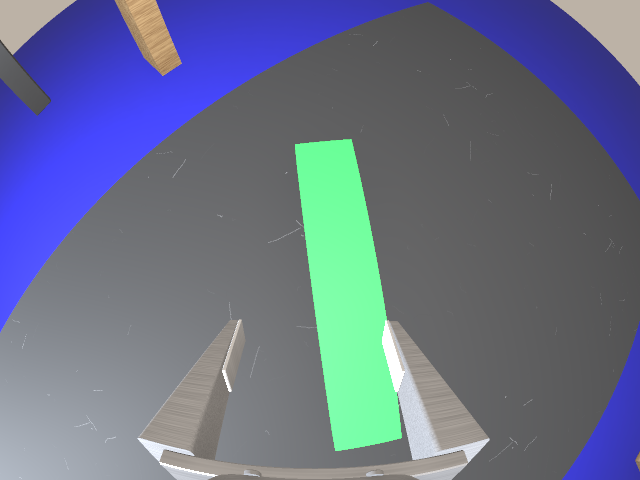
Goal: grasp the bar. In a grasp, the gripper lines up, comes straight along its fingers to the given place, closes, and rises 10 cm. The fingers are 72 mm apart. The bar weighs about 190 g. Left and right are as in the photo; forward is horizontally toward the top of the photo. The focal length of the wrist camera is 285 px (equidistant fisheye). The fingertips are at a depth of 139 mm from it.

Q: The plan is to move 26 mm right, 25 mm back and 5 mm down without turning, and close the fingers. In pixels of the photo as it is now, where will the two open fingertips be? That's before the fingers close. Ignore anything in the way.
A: (294, 378) and (426, 372)

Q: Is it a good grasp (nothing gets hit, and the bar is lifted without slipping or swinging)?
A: No.
